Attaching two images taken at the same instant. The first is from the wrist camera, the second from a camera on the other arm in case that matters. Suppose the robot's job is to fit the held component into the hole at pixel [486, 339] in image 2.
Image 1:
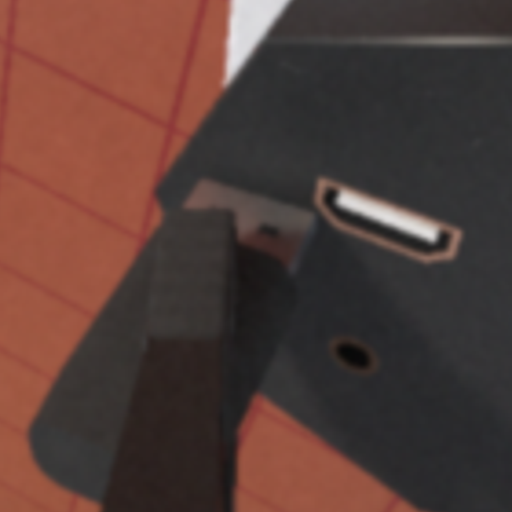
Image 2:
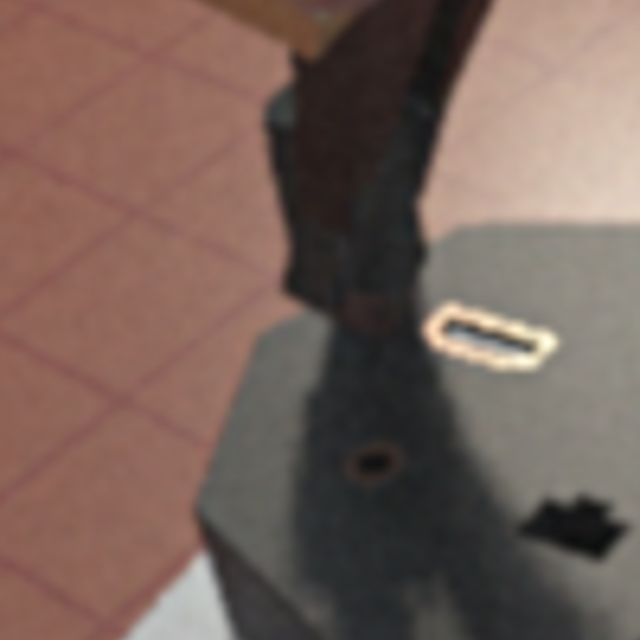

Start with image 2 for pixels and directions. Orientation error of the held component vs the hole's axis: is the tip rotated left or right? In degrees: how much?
0 deg
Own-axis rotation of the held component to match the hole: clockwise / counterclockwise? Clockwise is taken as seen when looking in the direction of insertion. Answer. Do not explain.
clockwise
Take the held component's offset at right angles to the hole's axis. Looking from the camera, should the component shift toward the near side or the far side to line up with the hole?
Near side
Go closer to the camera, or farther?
Closer.
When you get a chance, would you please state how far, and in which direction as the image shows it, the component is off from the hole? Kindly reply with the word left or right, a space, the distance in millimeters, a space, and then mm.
left 13.3 mm
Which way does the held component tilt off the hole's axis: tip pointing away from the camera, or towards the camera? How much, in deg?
0 deg
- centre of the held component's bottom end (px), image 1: (258, 208)
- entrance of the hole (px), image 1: (384, 223)
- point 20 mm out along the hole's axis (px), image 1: (319, 380)
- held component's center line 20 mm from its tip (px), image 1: (176, 354)
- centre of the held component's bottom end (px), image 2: (374, 323)
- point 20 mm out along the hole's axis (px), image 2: (463, 209)
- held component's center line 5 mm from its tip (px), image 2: (367, 292)
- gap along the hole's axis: 1.1 mm
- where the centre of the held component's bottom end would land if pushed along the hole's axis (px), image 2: (375, 330)
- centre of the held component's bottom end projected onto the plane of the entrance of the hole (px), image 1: (262, 201)
